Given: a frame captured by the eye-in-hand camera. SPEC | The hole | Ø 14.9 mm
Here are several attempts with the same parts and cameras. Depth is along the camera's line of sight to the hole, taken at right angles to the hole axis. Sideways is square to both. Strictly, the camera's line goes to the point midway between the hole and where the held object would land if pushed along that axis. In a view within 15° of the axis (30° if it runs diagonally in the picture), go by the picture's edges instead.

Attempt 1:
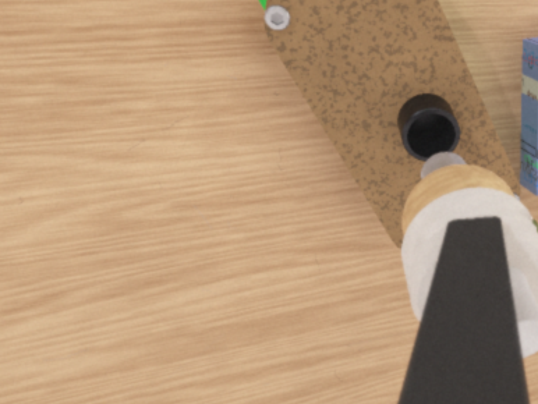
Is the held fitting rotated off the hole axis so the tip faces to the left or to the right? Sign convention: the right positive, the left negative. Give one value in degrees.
0
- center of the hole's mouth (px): (431, 136)
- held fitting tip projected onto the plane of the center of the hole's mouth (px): (431, 136)

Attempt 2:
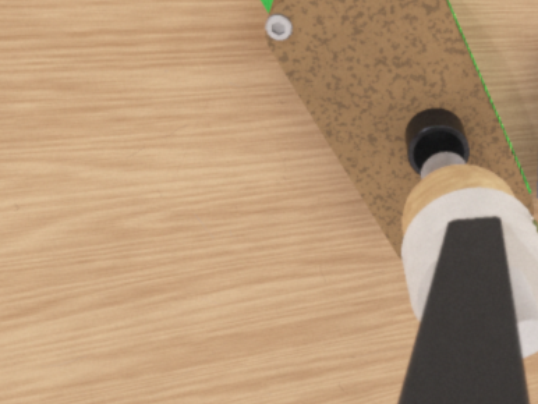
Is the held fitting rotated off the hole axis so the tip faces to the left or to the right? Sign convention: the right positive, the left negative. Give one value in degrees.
-4
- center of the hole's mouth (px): (438, 154)
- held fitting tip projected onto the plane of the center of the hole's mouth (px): (440, 154)

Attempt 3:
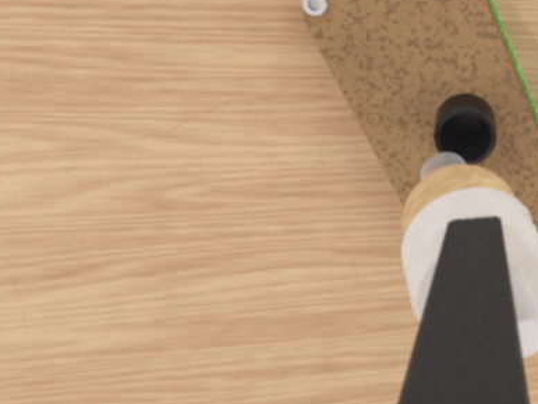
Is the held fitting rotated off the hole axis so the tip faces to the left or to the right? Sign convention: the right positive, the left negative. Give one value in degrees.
-11
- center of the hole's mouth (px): (465, 137)
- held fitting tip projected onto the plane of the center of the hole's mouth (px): (445, 157)

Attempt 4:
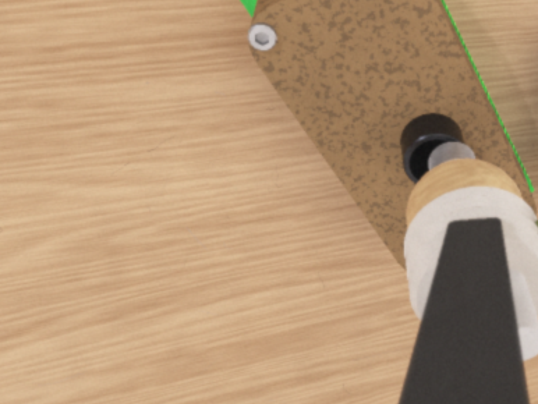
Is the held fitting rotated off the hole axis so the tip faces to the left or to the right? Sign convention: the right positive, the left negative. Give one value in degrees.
-1
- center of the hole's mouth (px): (436, 162)
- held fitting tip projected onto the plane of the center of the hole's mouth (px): (451, 159)

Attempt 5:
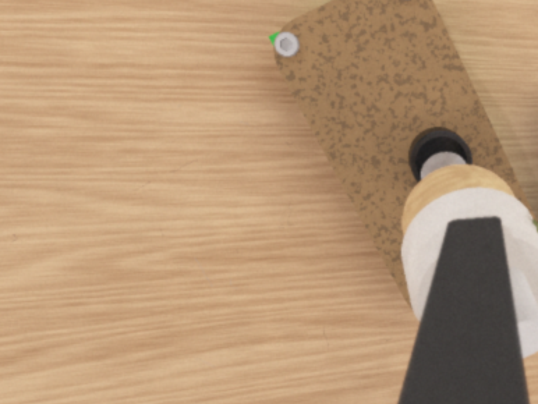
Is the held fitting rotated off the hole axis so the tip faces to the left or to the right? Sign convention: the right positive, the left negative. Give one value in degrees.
-4
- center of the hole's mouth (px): (441, 162)
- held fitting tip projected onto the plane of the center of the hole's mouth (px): (441, 167)

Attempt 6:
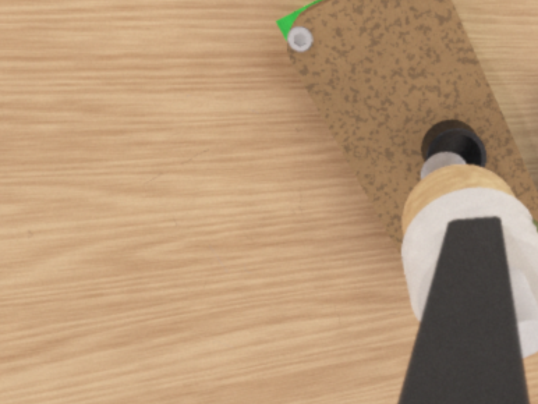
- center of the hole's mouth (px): (456, 158)
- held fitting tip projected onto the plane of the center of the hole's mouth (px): (438, 161)

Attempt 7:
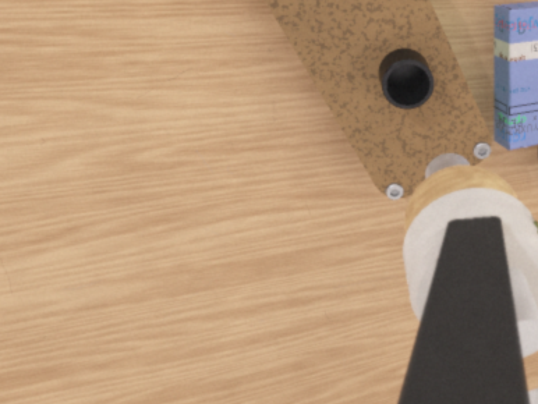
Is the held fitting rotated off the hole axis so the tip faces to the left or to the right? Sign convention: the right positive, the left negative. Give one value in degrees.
1
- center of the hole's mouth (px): (408, 85)
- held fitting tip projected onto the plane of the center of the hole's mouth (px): (419, 93)

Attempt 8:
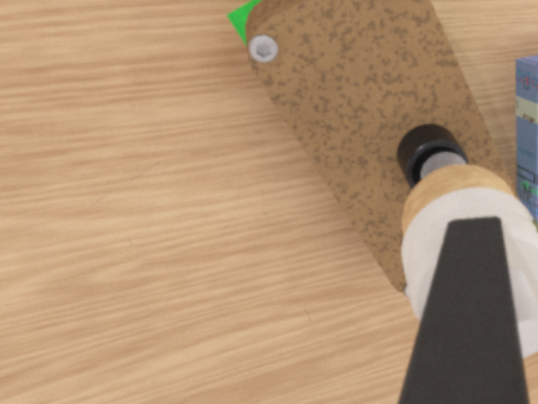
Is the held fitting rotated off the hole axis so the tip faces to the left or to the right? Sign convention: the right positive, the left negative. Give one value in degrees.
6
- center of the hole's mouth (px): (437, 170)
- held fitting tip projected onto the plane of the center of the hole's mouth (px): (443, 170)
